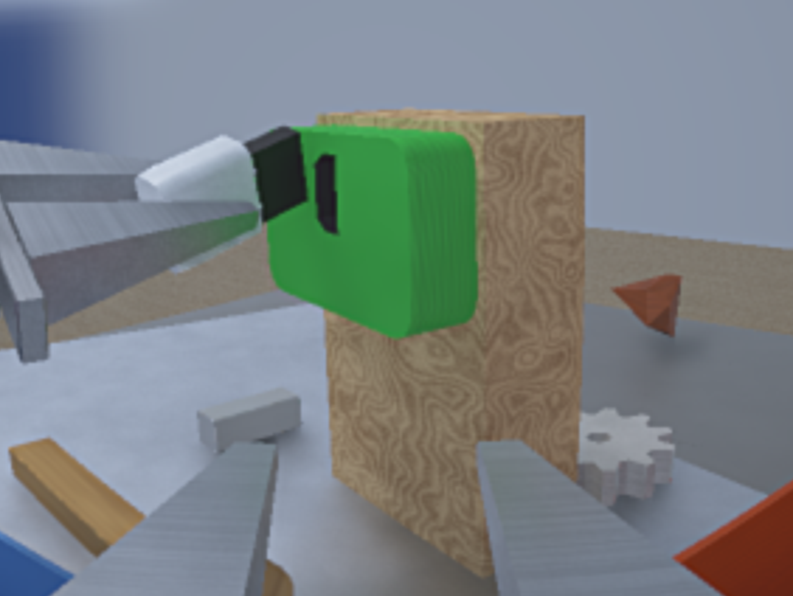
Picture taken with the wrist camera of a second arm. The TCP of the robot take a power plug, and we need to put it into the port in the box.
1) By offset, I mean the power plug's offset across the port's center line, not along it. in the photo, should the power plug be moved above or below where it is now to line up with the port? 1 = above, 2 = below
2

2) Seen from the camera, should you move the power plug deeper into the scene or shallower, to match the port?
Shallower

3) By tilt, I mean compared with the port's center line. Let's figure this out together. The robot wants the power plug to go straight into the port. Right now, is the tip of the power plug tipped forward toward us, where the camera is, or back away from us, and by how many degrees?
Back away from us, 6 degrees.

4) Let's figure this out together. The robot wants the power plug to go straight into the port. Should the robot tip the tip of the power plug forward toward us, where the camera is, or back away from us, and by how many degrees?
Forward toward us, 6 degrees.

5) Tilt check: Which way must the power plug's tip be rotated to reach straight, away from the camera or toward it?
The tip must be rotated 6° toward the camera.

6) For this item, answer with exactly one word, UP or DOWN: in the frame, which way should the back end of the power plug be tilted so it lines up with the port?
UP

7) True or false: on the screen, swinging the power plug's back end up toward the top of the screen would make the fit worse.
False

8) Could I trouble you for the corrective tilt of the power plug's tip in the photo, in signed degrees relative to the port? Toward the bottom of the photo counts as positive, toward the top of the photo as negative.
+17°

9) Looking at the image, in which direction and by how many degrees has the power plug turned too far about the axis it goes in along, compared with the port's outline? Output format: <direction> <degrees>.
clockwise 15
